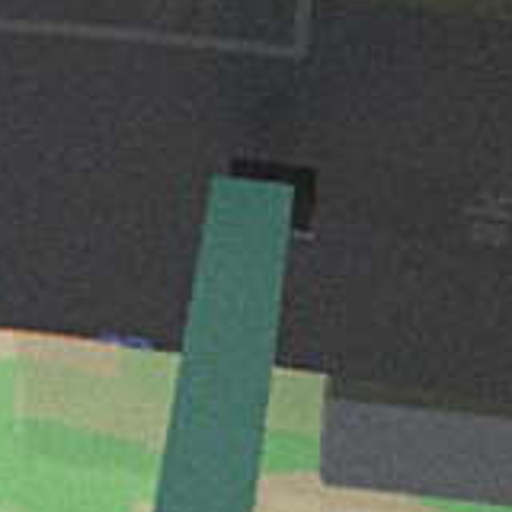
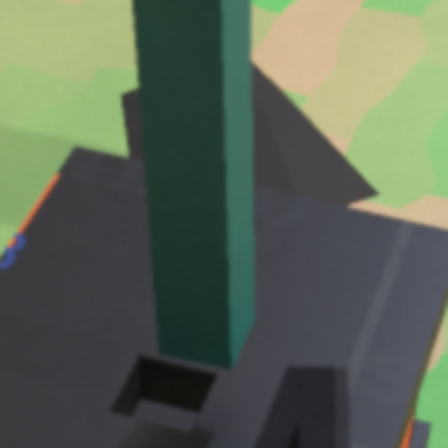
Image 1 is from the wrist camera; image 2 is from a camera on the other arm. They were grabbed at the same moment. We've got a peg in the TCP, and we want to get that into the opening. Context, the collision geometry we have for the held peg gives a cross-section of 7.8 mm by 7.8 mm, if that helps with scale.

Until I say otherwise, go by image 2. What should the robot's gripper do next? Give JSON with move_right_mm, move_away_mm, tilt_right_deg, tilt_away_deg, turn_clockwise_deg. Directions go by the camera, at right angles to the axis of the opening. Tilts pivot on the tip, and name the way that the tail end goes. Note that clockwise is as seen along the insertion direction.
{"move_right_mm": -4.5, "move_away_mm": -0.2, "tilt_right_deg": 2, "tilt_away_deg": 0, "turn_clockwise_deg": 0}
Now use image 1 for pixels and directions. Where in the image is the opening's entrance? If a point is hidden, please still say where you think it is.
(272, 197)
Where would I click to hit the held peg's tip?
(251, 210)
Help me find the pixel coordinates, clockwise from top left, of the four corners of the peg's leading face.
(213, 176), (293, 185), (287, 244), (210, 235)
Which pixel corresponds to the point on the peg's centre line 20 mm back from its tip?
(229, 356)
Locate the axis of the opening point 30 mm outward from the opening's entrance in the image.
(237, 401)
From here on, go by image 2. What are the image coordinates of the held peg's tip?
(207, 336)
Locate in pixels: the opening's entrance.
(164, 392)
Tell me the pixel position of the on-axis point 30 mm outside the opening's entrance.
(161, 162)
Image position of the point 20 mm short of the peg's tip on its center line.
(200, 181)
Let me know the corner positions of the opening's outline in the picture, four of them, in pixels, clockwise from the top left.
(139, 354), (216, 373), (190, 430), (109, 410)
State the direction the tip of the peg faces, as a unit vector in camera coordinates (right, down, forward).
[-0.02, 0.69, 0.72]
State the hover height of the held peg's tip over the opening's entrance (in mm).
8
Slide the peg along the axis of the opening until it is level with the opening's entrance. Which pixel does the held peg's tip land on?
(206, 391)
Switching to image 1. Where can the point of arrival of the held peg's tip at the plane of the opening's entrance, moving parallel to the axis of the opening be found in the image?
(259, 163)
